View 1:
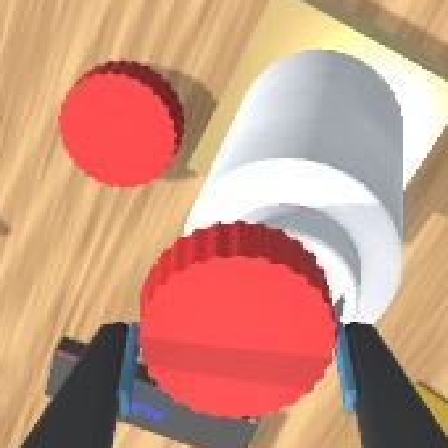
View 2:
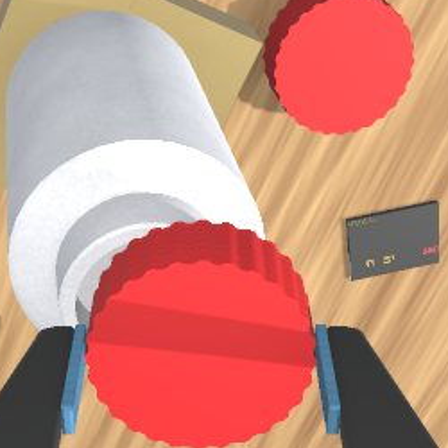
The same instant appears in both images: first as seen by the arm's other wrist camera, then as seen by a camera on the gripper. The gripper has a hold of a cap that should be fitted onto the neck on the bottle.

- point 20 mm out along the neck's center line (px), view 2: (162, 362)
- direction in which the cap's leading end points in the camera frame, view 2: [0.00, -0.55, 0.83]
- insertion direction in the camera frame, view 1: [0.16, -0.54, 0.82]
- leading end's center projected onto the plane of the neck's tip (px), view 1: (240, 292)
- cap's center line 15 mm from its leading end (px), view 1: (237, 341)
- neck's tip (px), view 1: (281, 299)
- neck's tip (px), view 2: (149, 304)
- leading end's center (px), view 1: (237, 303)
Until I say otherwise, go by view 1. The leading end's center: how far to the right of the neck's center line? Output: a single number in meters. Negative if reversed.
-0.0095
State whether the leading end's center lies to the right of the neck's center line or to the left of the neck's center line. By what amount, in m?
left, 0.0095 m
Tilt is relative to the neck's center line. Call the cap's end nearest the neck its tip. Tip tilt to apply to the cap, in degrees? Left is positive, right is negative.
-9°
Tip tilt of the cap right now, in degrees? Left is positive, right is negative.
+9°
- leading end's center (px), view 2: (200, 315)
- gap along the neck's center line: 0.0048 m
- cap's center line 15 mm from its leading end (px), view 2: (200, 360)
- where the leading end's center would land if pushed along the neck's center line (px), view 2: (196, 302)
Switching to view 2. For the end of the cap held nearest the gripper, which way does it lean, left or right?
left
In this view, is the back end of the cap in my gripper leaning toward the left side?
Yes
